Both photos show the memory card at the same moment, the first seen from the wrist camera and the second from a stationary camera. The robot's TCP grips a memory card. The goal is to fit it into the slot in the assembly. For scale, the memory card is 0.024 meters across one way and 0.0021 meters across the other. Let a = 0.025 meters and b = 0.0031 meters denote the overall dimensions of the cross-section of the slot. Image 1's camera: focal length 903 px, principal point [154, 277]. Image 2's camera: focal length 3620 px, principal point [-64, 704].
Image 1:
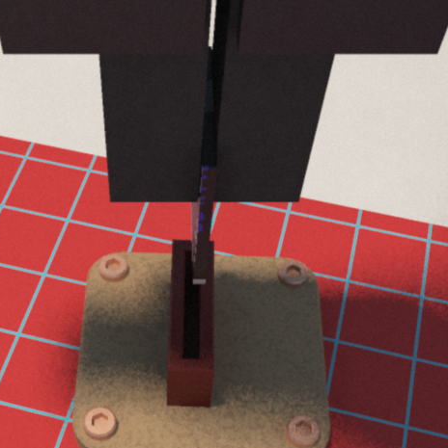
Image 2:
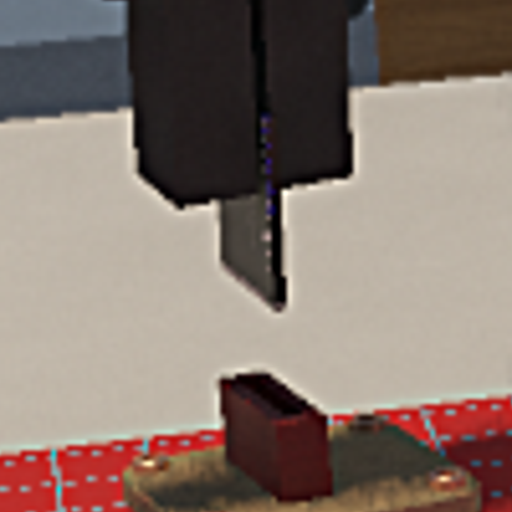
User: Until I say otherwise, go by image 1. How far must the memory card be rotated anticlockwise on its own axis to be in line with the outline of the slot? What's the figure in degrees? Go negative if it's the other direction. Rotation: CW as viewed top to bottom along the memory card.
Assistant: -2

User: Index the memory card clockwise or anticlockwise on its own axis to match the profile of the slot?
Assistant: clockwise

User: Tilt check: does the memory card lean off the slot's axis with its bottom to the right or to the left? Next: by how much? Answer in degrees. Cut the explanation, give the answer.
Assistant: left, 1°

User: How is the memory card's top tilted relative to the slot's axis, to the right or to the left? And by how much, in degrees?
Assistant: right, 1°
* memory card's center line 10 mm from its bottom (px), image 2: [250, 230]
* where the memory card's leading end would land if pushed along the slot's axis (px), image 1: [193, 280]
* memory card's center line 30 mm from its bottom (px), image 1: [206, 112]

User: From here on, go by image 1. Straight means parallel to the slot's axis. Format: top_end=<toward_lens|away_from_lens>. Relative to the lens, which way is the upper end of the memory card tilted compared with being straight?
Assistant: top_end=toward_lens

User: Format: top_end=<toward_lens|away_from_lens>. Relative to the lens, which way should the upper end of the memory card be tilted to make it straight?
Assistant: top_end=away_from_lens
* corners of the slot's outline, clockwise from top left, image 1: [185, 248], [200, 249], [199, 357], [182, 357]
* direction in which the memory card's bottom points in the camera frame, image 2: [0.09, 0.90, 0.42]
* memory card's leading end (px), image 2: [253, 290]
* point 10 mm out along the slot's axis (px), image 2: [265, 334]
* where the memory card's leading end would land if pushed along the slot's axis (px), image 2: [262, 387]
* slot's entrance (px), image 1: [192, 300]
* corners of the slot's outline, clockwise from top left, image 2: [238, 378], [255, 375], [305, 411], [286, 415]
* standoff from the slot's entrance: 16 mm

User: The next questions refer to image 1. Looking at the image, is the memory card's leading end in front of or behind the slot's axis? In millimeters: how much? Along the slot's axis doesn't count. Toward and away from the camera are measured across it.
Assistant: behind, 5 mm
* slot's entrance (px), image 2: [271, 394]
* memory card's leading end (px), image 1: [197, 226]
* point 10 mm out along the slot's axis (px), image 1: [194, 269]
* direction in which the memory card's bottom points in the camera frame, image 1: [-0.01, 0.52, 0.85]

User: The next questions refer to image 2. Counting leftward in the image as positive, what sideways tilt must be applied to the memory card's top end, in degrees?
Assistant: 2°

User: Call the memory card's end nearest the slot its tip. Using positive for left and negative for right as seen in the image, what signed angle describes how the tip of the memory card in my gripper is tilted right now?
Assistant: 2°
